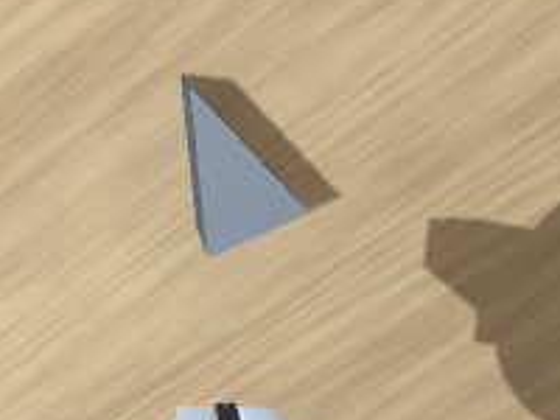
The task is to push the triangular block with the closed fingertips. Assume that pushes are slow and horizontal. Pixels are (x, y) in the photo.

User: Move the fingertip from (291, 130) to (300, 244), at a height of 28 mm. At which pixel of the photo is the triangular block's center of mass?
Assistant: (228, 174)

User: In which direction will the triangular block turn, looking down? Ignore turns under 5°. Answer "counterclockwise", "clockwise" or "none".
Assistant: clockwise
